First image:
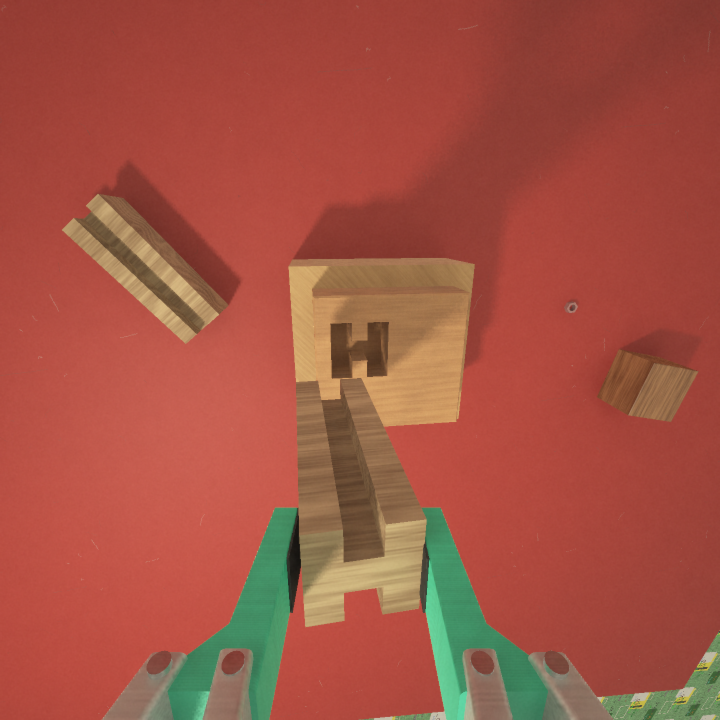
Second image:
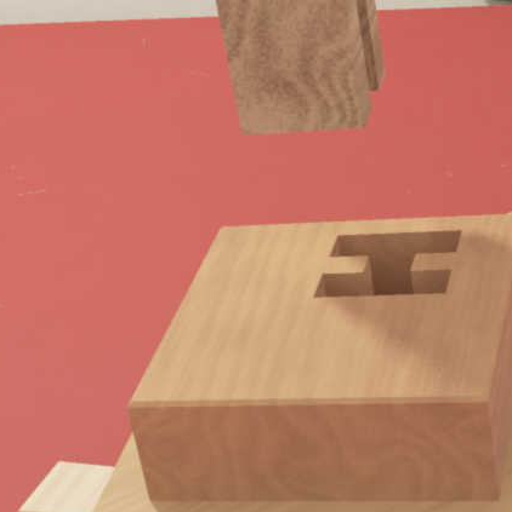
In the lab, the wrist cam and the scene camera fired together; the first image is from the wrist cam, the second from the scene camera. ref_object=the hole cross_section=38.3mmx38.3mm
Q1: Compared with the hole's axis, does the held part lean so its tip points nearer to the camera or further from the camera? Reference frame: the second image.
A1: further

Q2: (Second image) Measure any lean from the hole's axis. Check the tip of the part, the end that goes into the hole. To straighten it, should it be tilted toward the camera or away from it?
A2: Toward the camera

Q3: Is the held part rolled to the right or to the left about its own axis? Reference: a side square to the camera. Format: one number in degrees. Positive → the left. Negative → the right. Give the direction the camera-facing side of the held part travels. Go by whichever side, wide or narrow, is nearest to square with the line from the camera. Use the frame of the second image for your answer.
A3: 15

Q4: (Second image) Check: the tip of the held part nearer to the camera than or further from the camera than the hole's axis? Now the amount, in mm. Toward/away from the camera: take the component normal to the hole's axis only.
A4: further, 27 mm

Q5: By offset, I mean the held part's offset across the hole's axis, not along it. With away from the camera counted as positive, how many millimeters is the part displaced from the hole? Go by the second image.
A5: 27 mm
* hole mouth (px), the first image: (359, 350)
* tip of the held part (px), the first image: (329, 409)
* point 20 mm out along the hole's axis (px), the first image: (364, 360)
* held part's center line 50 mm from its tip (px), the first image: (340, 460)
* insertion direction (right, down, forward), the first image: [-0.13, -0.34, 0.93]
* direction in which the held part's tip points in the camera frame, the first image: [-0.17, -0.34, 0.93]
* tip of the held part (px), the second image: (315, 103)
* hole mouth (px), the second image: (389, 263)
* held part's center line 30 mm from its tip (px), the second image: (299, 8)
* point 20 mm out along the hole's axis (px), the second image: (380, 202)
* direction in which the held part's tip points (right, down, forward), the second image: [0.16, 0.83, 0.54]
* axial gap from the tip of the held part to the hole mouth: 42 mm
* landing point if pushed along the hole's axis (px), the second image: (335, 229)
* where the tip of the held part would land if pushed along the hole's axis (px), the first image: (326, 380)
